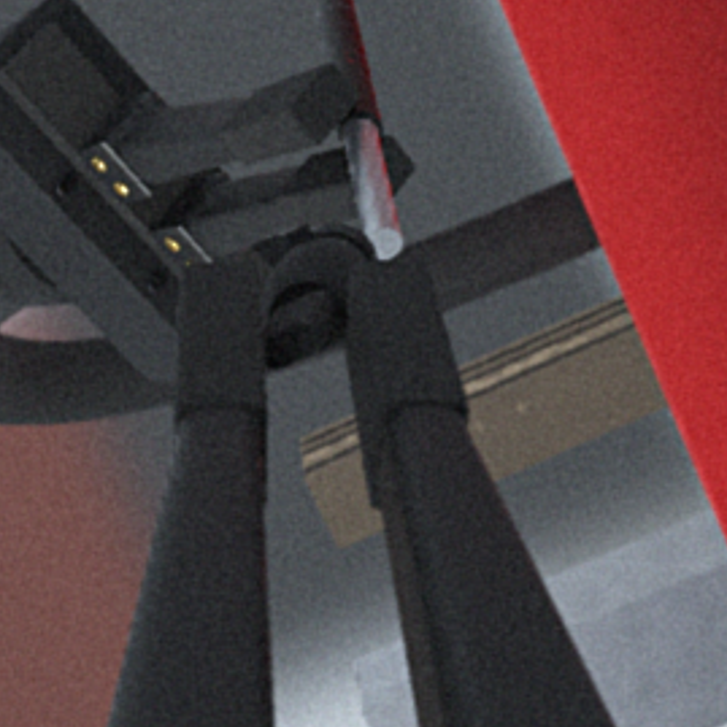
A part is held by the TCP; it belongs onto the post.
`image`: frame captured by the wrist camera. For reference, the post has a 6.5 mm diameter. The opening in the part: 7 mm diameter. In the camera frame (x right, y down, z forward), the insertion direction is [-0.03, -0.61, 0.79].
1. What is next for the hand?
Swing the part's tail end 6.1 deg to the right and 27.7 deg further from the camera, pivoting on its leading end. Move the part 7.7 mm to the right and 9.7 mm further from the camera. Then push it straight on.
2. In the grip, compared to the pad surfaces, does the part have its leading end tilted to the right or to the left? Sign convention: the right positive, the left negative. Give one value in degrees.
11.4
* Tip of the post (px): [383, 244]
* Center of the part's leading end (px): [337, 263]
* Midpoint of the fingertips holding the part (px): [302, 311]
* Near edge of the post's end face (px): [380, 228]
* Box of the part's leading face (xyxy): [297, 222, 378, 303]
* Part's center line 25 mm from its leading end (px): [318, 295]
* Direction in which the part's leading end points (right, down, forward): [0.17, -0.19, 0.97]
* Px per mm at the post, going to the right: 6.0
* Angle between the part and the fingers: 24.6 deg
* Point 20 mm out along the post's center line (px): [398, 318]
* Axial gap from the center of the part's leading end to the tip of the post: 16.2 mm
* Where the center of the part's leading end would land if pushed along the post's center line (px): [329, 205]
